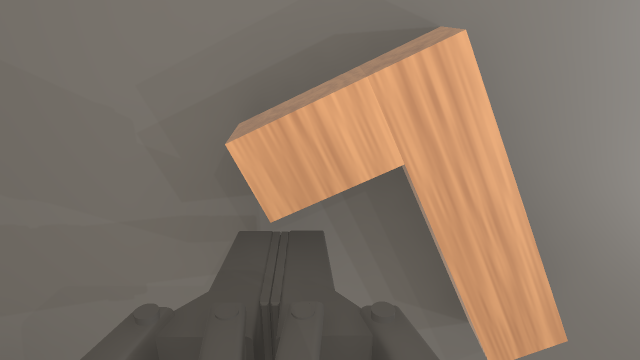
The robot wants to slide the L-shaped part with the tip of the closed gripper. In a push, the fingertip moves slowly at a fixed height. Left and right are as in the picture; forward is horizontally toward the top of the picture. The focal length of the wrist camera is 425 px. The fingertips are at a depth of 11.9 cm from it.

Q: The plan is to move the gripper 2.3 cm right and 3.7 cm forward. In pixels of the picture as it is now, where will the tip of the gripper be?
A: [369, 132]

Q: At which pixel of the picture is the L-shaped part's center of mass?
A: [427, 191]

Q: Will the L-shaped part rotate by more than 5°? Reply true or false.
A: true

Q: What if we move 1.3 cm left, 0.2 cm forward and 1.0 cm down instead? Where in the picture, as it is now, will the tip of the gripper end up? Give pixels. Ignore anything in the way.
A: [240, 238]

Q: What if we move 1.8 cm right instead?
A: [346, 260]

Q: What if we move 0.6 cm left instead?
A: [260, 260]

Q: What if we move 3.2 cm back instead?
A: [285, 350]
